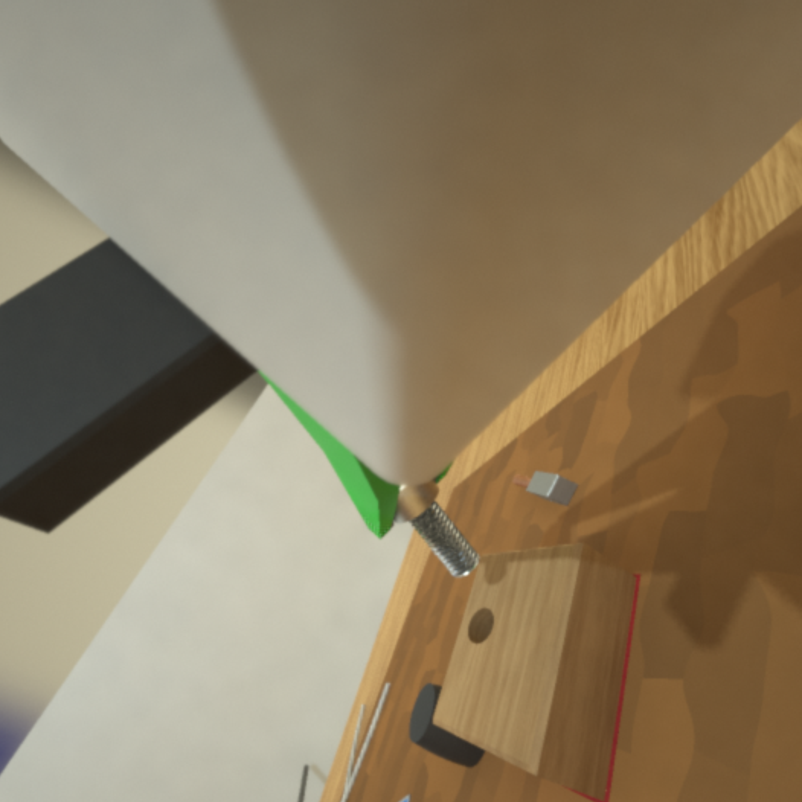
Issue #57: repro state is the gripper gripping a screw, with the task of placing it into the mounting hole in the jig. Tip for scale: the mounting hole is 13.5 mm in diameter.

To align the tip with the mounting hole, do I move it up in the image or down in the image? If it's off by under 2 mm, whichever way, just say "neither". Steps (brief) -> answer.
Tip at (466, 565), mounting hole at (480, 625)
Gap along the axis ≈ 16.3 mm
Pushed straight in, it lands at (499, 584)
Its miss has a component of 45.0 px up in the image
Scale that way ≈ 2.76 px/mm
Offset = 45.0 / 2.76 = 16.3 mm
=> Down
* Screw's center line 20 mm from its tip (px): (433, 525)
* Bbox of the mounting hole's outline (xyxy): [467, 607, 494, 643]
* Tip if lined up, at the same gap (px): (445, 607)
